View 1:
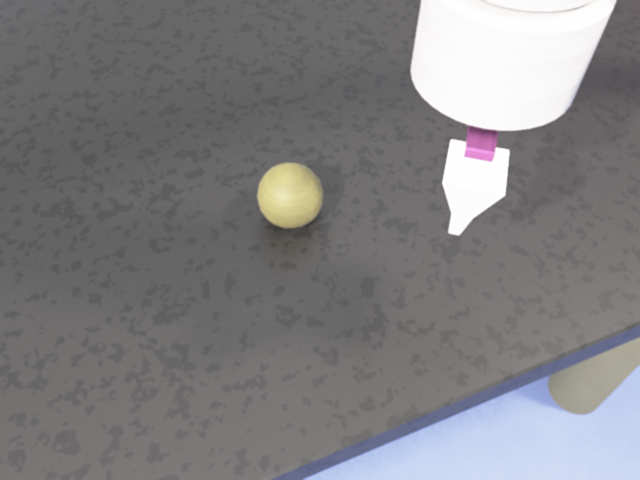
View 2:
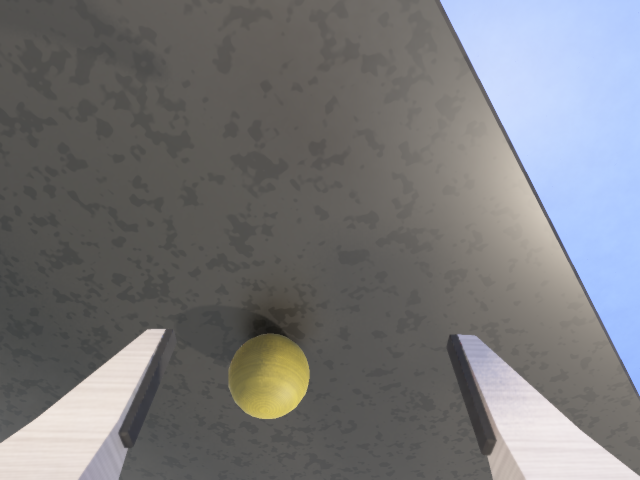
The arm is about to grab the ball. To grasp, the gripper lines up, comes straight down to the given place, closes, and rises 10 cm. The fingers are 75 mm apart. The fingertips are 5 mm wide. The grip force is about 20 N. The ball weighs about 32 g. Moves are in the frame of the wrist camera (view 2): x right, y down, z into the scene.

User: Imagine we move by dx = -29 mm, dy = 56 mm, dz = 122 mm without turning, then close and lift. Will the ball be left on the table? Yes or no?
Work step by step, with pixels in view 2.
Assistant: Open fingertips: [200, 382] and [330, 385]
Their height above the table: 28 mm
Way in: clear.
The fingers overlap it by 18 mm from their tips.
Width at the pads: 45 mm
Once gripped, the pads press on it about 10° from head-on.
Weight: about 32 g
Center of mass: [269, 375], 2 mm horizontally from the middle of where it's gripped
The pads can hold that.
Answer: No

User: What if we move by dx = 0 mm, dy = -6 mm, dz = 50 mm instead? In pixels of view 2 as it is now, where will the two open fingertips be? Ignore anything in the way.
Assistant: [220, 289] and [408, 293]

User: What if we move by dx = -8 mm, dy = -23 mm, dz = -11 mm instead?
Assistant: [126, 253] and [427, 259]

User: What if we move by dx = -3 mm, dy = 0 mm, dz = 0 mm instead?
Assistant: [163, 334] and [435, 340]

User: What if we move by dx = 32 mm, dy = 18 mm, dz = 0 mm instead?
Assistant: [292, 400] and [564, 405]

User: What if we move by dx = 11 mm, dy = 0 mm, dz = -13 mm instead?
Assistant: [202, 346] and [507, 352]
